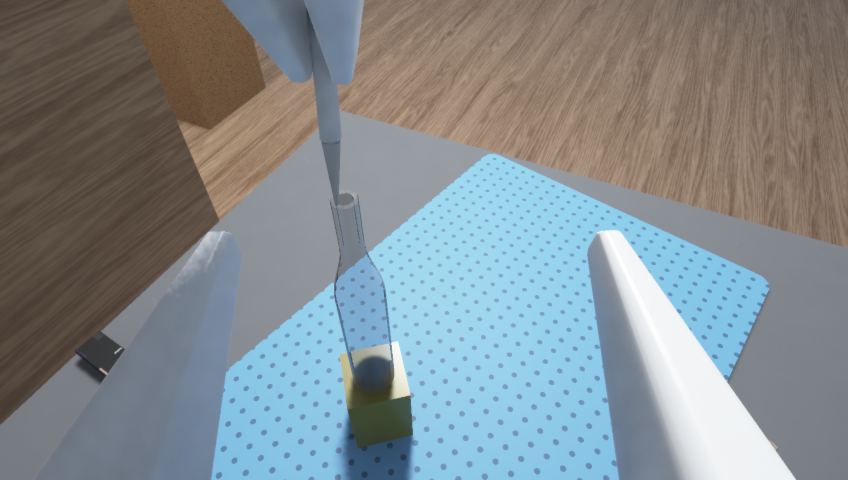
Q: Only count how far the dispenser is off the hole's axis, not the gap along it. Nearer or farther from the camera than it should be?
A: nearer
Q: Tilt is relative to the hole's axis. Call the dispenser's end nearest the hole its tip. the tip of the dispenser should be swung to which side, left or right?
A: right
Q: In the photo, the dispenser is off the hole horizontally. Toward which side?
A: The left side
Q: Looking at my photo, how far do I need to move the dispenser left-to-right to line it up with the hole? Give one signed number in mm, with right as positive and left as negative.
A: +3 mm
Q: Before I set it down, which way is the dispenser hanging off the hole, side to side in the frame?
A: Left
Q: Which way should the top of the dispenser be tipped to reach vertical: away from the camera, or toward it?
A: toward
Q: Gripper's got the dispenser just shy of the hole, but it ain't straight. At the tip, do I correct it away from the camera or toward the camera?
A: Away
